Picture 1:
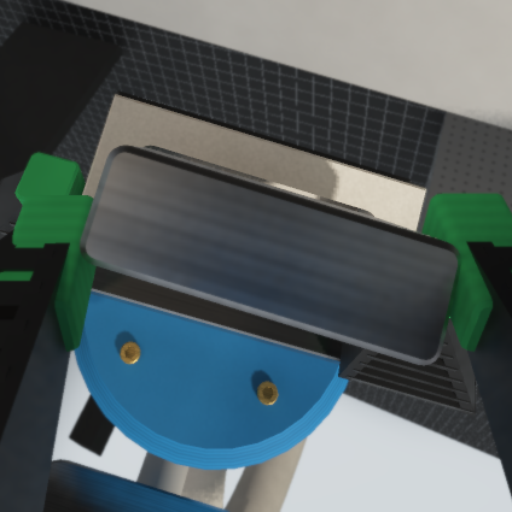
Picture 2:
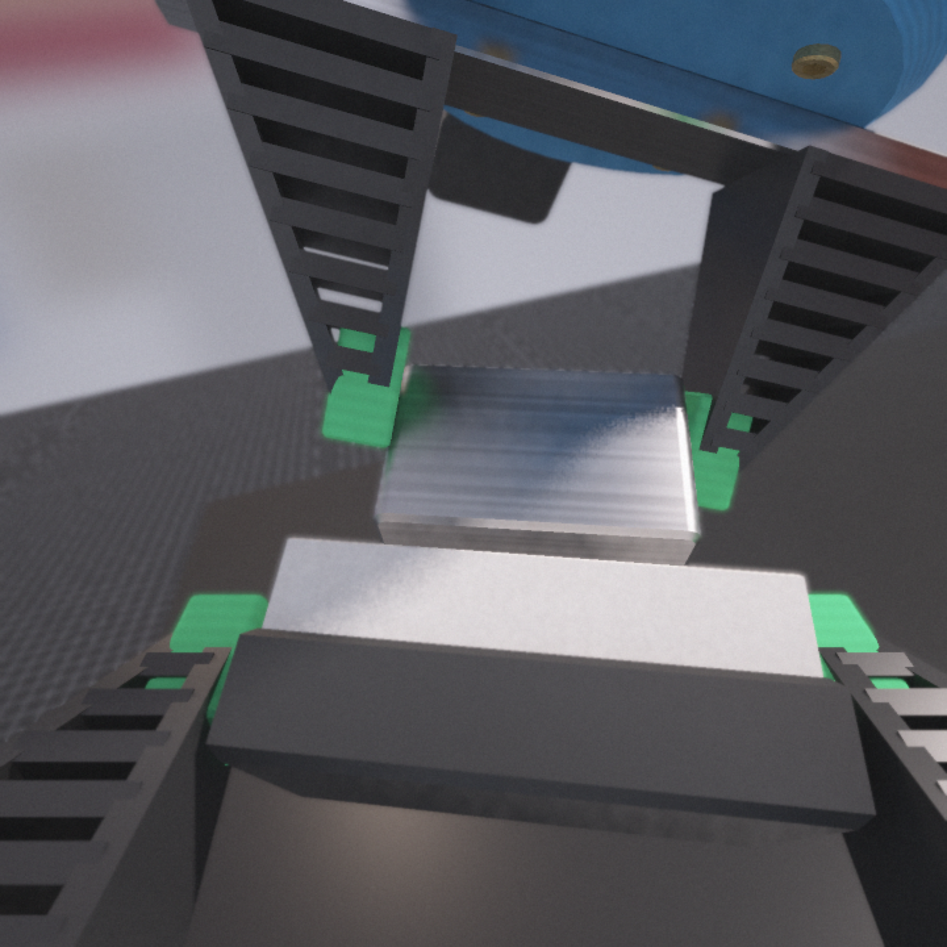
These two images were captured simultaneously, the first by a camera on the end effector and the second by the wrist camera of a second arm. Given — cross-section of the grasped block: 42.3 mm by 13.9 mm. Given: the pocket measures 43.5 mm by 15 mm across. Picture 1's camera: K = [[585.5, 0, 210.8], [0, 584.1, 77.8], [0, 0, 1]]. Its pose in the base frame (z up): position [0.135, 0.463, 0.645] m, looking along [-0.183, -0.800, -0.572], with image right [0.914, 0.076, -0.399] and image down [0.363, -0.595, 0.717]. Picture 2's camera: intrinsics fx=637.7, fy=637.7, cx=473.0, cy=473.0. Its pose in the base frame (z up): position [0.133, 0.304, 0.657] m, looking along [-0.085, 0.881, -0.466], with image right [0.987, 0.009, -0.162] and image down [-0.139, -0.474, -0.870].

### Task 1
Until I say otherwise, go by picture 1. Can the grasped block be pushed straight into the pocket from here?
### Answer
Yes. It's lined up and straight, so guide it straight in.
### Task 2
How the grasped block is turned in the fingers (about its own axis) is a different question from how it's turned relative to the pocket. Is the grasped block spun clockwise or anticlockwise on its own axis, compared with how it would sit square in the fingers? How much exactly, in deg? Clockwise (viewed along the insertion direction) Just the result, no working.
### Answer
clockwise, 17 degrees
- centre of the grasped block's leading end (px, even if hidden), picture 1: [250, 225]
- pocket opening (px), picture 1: [248, 220]
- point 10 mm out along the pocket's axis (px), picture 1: [254, 228]
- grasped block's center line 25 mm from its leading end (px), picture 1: [270, 251]
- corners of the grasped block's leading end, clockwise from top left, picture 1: [139, 150], [383, 225], [363, 301], [115, 225]
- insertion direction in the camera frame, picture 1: [-0.04, 0.13, 0.99]
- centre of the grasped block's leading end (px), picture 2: [532, 551]
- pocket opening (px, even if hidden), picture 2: [532, 601]
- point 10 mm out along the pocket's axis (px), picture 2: [536, 532]
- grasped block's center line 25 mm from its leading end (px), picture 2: [538, 406]
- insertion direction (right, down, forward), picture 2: [-0.10, 0.84, -0.54]
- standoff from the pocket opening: 7 mm
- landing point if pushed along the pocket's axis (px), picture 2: [529, 601]
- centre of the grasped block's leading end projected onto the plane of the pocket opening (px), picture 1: [245, 220]
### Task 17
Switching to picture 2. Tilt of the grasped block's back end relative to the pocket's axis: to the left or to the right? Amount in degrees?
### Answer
left, 1 degree
